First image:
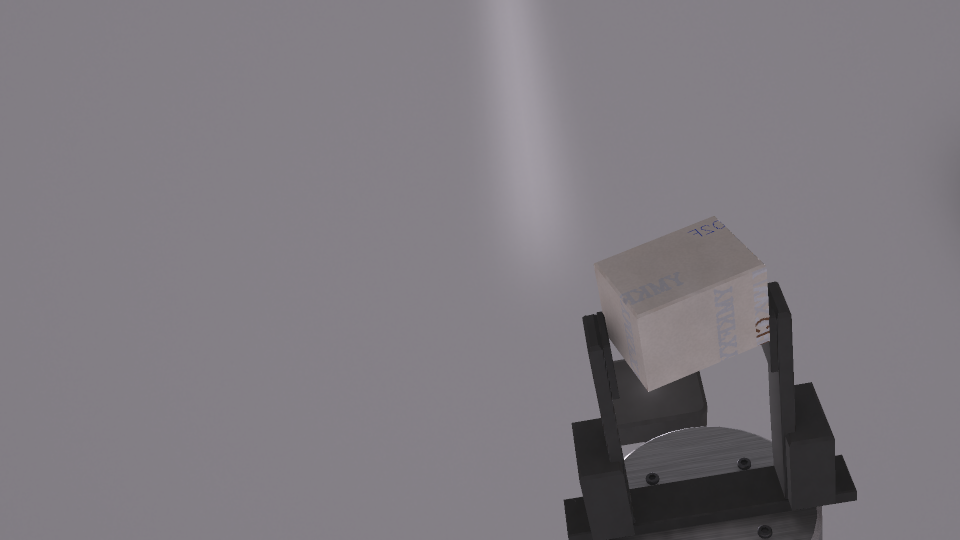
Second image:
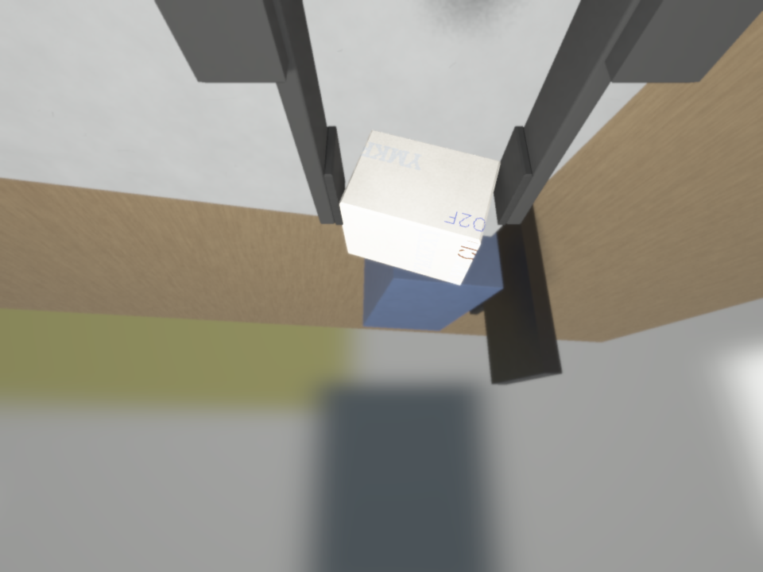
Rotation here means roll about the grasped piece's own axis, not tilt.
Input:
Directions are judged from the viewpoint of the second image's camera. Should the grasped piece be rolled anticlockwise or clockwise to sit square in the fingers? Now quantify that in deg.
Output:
17.7° anticlockwise
